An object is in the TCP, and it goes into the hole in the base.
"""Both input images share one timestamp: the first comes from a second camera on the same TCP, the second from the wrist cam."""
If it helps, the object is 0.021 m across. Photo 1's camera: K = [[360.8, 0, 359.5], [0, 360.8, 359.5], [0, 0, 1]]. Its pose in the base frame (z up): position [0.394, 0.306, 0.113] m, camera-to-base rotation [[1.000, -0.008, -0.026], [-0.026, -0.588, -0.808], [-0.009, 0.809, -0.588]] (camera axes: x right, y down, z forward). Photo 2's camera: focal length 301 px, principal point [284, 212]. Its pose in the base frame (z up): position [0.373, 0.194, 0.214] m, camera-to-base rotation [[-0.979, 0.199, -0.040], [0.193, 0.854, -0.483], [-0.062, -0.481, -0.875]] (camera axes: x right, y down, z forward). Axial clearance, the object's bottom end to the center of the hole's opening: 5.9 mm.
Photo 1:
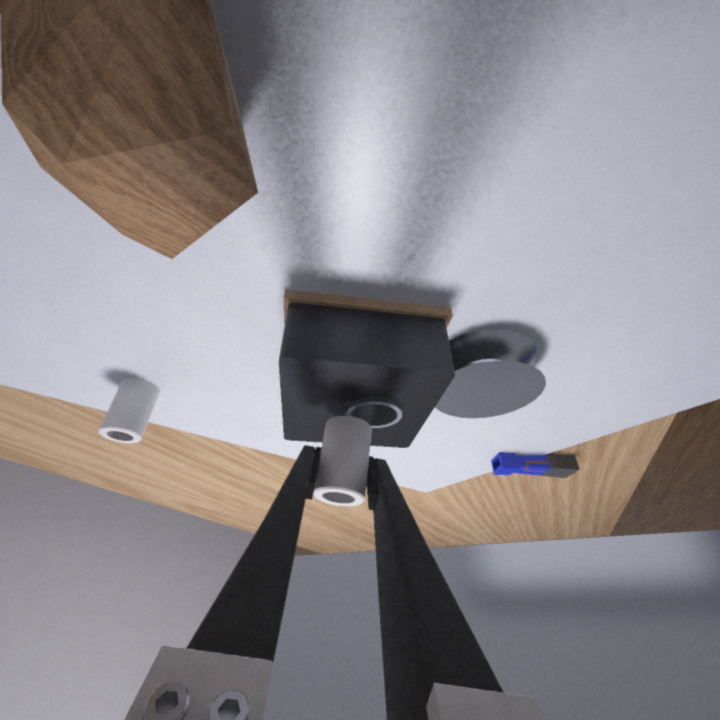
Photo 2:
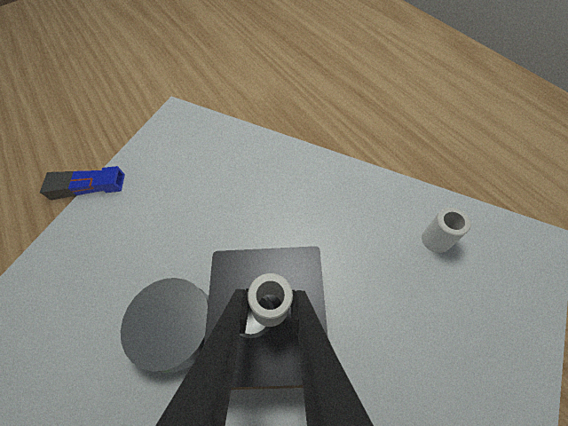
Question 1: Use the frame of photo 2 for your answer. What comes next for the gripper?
Swing the object's back end 6 deg to the left, pivoting on its leading end. Shift the object 11.1 mm to the left and 2.5 mm toward the bottom of the picture. Then push it straight in.
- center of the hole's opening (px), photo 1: [373, 415]
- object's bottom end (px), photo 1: [348, 427]
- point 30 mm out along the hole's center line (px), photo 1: [374, 481]
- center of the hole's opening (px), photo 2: [251, 313]
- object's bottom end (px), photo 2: [270, 306]
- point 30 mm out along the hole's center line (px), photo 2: [242, 302]
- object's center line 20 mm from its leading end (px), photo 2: [270, 299]
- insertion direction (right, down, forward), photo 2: [0.06, 0.48, 0.87]
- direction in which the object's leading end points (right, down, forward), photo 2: [-0.05, 0.45, 0.89]
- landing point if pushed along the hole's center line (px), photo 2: [271, 308]
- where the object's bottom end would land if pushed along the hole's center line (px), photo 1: [349, 416]

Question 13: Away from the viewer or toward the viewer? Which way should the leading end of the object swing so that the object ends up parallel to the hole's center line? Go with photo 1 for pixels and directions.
toward
